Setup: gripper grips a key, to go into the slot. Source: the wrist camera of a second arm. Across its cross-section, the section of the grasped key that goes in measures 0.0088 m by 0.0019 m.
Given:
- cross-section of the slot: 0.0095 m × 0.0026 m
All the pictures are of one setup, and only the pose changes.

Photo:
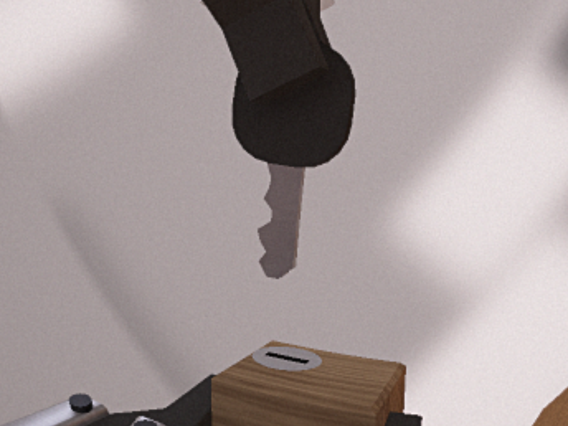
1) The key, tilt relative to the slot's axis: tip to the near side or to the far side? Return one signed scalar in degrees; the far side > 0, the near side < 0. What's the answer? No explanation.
-0.3
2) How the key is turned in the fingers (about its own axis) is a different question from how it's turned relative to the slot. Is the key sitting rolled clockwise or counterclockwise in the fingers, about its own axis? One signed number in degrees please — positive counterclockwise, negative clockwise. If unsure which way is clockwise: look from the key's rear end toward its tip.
0.8
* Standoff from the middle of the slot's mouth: 18 mm

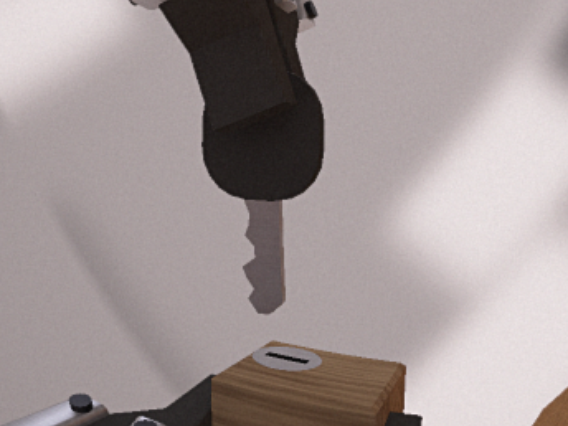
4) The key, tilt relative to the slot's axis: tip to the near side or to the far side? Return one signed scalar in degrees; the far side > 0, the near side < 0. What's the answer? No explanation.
0.3
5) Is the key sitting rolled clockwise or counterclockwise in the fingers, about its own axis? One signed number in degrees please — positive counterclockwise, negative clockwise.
-0.1
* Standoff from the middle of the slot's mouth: 10 mm

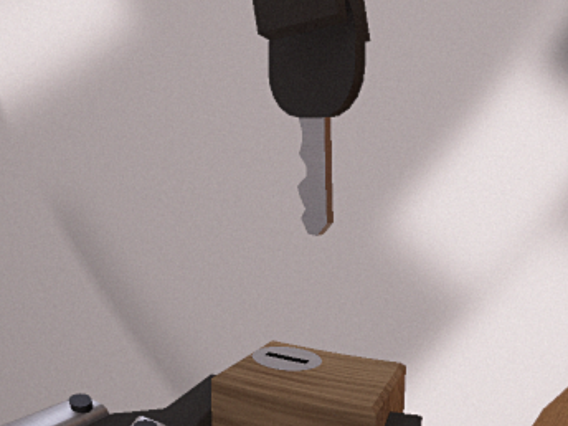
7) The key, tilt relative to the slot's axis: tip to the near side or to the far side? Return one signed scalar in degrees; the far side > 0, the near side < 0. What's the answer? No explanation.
3.6
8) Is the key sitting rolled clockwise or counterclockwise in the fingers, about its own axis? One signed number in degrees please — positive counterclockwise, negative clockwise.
-27.7
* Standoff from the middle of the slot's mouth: 28 mm

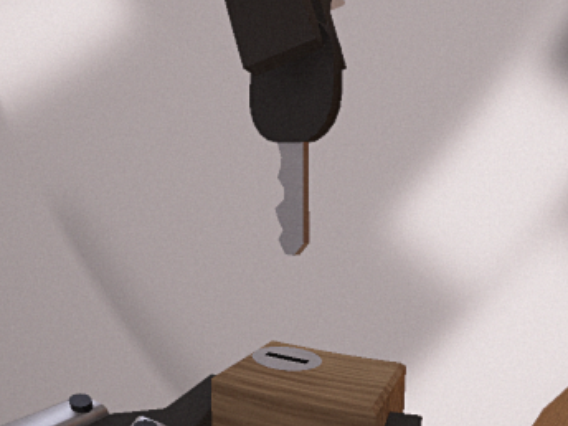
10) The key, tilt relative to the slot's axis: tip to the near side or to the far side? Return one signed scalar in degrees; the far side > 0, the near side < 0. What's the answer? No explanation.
-1.9
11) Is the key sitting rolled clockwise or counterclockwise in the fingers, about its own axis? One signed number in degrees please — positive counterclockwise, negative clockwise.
-25.1
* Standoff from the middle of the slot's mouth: 23 mm

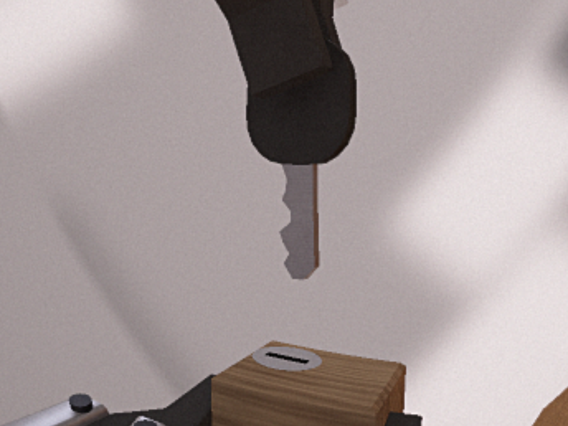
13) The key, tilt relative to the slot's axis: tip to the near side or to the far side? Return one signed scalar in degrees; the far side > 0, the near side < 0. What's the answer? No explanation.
-1.7
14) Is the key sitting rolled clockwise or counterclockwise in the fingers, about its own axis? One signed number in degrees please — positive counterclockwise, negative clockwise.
-14.0
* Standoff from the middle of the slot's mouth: 18 mm

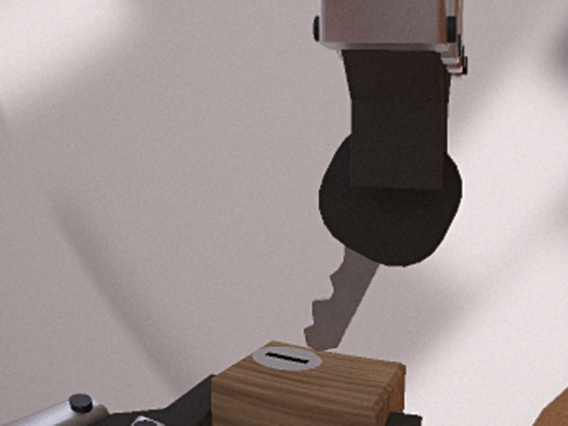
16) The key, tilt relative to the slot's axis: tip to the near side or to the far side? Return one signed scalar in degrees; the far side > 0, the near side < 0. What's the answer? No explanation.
8.8
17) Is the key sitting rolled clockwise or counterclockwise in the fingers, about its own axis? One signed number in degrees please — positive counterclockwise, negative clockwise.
0.0
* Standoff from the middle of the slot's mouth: 4 mm

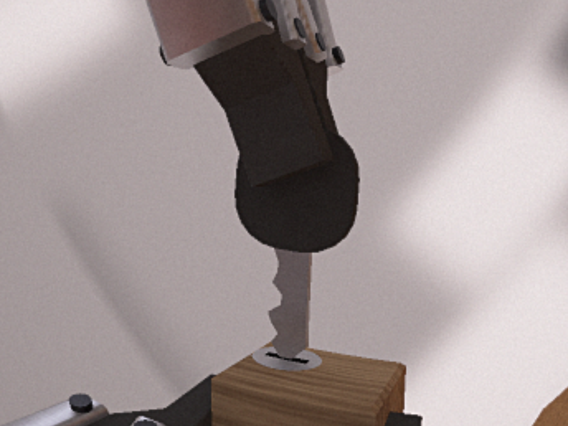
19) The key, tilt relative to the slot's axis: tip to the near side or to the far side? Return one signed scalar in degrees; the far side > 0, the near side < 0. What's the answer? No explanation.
0.0
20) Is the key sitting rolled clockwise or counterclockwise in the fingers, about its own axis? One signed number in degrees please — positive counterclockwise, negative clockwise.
0.0
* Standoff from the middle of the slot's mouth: 0 mm

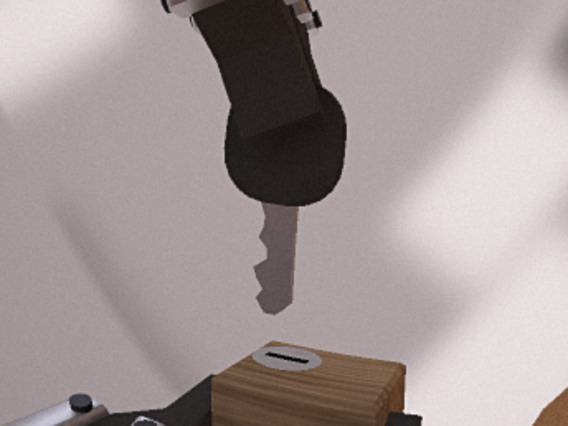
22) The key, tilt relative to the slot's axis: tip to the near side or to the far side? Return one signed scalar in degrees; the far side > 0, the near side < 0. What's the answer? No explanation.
0.2
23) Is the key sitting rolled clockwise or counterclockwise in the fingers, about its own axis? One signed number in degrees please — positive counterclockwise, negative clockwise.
-9.6
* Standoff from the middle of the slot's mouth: 10 mm
